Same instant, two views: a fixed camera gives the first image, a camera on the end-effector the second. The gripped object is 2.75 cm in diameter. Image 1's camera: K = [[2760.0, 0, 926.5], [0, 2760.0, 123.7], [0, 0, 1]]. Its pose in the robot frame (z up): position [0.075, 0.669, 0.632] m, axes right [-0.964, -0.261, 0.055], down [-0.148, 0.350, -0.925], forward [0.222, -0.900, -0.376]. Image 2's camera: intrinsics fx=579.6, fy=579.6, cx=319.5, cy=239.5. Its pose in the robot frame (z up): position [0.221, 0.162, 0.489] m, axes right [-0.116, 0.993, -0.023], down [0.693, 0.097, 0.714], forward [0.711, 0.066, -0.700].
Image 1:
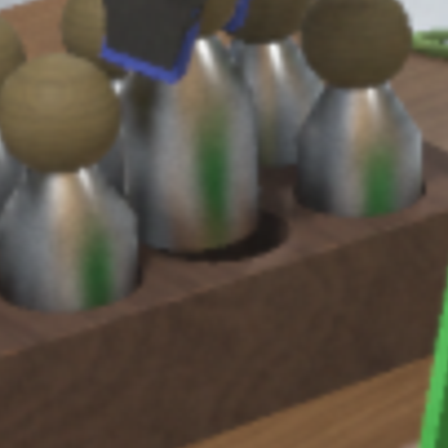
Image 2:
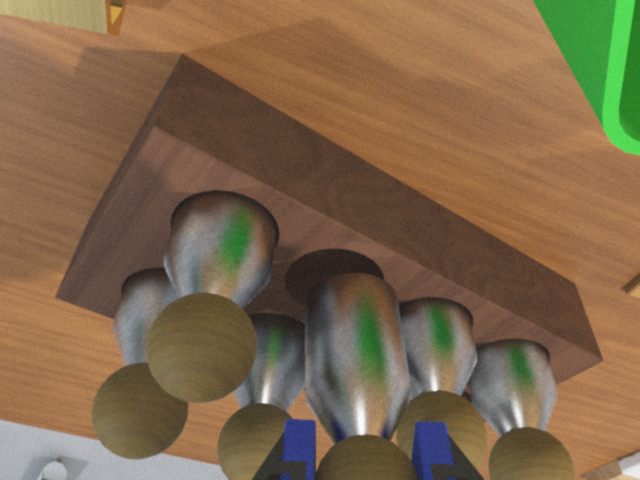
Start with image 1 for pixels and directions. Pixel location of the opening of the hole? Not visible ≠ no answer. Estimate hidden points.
(221, 233)
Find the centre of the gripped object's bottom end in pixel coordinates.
(194, 222)
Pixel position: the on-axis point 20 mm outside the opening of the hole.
(217, 148)
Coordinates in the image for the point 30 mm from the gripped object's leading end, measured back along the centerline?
(186, 95)
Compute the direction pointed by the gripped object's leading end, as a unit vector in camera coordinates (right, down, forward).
[-0.05, 0.90, 0.42]
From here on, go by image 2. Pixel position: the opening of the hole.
(334, 282)
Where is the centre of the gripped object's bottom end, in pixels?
(350, 302)
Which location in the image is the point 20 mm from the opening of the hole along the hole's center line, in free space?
(333, 338)
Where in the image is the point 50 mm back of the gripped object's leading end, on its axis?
(364, 469)
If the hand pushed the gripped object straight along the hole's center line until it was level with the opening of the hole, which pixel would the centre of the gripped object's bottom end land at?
(350, 291)
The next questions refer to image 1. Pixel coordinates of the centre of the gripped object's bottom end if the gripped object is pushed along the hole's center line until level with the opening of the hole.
(195, 241)
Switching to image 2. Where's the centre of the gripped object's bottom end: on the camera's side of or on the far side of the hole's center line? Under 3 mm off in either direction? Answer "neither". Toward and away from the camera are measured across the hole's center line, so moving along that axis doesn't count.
far side
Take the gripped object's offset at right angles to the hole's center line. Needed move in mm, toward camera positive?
4 mm
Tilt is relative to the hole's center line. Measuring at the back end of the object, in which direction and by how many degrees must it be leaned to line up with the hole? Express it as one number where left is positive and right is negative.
+3°
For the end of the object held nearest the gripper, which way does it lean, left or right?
right
